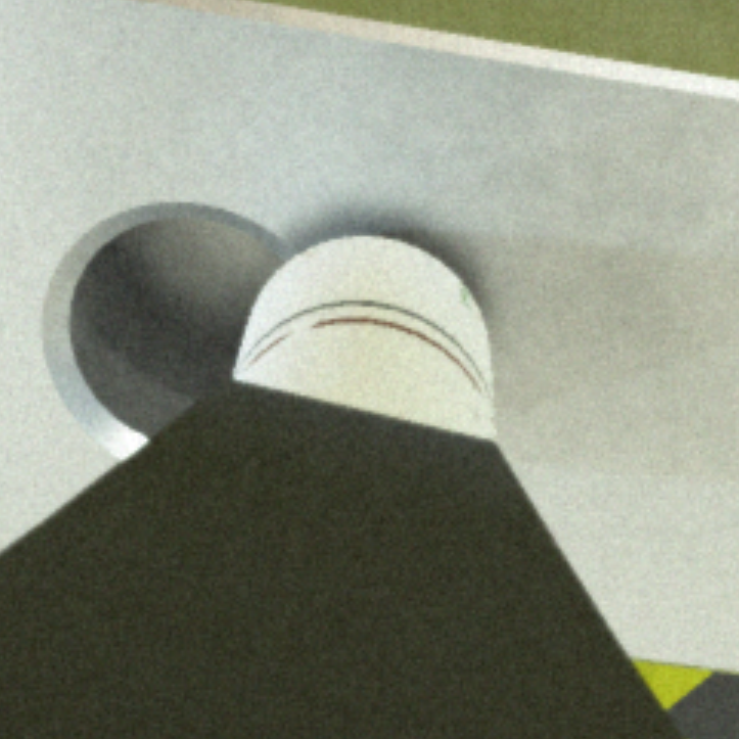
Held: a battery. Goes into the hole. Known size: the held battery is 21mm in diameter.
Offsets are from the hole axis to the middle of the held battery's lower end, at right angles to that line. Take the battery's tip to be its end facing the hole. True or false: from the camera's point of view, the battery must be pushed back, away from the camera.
True

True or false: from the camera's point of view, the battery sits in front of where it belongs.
True

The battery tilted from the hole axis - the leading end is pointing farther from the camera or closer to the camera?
Farther

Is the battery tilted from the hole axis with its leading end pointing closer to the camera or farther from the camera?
Farther

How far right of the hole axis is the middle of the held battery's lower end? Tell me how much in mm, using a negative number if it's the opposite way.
+14.8

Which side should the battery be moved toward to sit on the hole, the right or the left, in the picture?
left
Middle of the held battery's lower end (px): x=367, y=356
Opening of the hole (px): x=191, y=348
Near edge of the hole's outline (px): x=217, y=231
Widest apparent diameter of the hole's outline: 260 px
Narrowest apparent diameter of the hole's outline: 229 px
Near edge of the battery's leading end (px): x=399, y=240
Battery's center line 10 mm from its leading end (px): x=364, y=399
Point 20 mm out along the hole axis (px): x=156, y=450
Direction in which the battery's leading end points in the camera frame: [-0.04, -0.52, 0.85]
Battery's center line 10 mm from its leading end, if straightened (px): x=360, y=406
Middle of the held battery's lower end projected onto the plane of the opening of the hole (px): x=370, y=338
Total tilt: 4°
